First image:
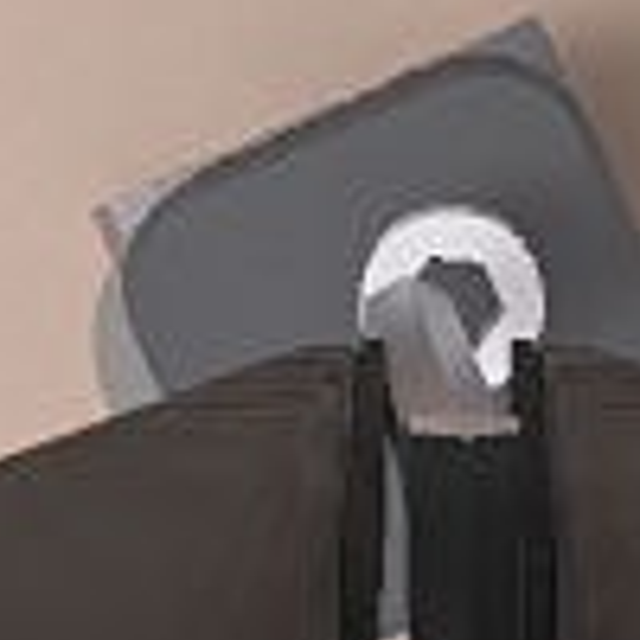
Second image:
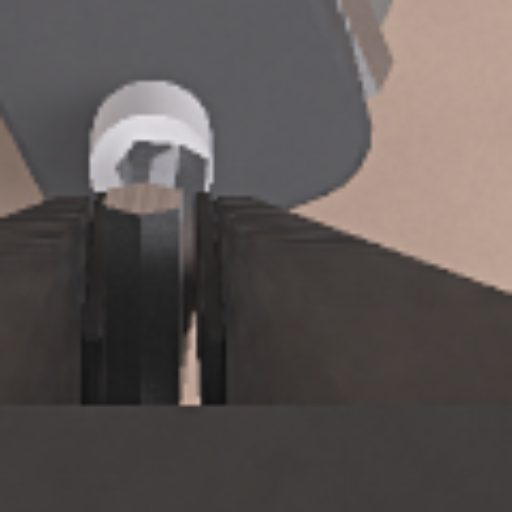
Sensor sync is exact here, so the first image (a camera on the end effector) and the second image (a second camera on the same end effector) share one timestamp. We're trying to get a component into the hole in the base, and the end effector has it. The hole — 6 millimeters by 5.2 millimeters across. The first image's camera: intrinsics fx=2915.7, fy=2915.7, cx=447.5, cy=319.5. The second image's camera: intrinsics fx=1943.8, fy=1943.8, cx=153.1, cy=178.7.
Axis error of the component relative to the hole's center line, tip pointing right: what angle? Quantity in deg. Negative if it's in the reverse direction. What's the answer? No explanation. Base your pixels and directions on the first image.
-4
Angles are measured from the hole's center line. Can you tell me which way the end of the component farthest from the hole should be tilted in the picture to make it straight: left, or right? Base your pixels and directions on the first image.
Left
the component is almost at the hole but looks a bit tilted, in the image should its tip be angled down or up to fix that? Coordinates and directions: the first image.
its tip should be angled down.
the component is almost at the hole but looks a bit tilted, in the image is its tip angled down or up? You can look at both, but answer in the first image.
its tip is angled up.
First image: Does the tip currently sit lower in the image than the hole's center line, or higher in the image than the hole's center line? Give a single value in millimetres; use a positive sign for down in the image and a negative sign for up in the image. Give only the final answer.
+0.6
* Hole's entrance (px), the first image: (451, 305)
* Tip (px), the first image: (407, 319)
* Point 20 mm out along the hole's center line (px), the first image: (455, 350)
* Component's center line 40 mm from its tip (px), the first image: (463, 486)
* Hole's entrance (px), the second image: (150, 170)
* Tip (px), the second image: (180, 172)
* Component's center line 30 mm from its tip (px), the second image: (154, 334)
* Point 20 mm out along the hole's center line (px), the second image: (148, 285)
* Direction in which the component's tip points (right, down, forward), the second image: [0.07, -0.37, 0.93]
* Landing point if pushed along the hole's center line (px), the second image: (180, 164)
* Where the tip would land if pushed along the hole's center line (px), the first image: (407, 316)
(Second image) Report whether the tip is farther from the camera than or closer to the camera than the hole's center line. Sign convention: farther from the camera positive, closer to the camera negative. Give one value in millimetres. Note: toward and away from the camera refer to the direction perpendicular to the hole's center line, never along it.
-0.6
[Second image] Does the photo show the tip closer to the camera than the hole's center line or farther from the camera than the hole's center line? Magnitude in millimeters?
Closer, 0.6 mm
